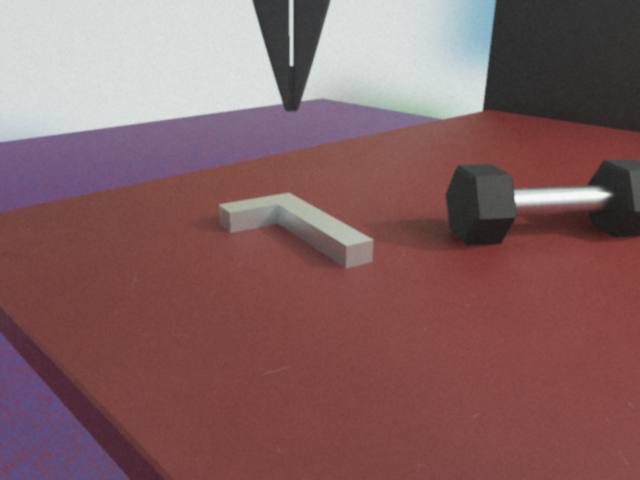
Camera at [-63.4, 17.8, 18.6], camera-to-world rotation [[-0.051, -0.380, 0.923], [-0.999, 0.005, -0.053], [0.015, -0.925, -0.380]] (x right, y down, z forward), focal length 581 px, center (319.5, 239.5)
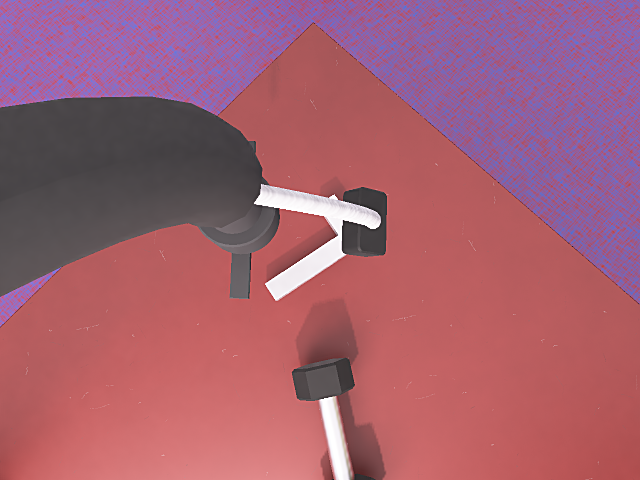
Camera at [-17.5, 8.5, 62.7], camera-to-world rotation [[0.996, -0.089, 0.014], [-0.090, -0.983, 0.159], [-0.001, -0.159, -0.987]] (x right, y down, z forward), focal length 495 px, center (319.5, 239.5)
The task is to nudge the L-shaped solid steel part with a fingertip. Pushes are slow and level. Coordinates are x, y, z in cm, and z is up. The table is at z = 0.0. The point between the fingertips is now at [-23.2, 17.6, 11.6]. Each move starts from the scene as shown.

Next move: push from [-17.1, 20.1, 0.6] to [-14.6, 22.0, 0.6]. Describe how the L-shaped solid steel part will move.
It slides, and turns clockwise by about 10° (seen from above).

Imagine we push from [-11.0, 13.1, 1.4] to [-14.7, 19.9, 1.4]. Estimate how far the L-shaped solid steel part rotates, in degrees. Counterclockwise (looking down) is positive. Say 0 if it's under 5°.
28

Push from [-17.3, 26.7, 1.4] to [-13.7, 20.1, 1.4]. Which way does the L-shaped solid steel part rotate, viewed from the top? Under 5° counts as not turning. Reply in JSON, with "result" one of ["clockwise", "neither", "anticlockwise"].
{"result": "clockwise"}

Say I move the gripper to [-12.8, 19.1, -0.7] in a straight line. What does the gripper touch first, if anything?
The L-shaped solid steel part

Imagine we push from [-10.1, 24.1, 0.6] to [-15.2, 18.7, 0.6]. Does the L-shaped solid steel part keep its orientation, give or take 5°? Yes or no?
Yes

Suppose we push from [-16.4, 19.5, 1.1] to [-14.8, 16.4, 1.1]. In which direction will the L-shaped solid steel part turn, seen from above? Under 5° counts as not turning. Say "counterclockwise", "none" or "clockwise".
clockwise

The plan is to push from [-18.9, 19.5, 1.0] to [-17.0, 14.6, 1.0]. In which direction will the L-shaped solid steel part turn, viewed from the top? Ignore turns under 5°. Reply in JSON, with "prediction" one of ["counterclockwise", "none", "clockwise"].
{"prediction": "counterclockwise"}

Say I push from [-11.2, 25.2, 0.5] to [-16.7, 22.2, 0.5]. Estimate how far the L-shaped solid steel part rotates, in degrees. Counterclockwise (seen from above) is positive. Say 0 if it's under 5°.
18

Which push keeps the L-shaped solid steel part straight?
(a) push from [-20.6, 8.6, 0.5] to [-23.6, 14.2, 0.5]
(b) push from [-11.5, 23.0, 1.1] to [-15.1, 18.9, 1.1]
(b)
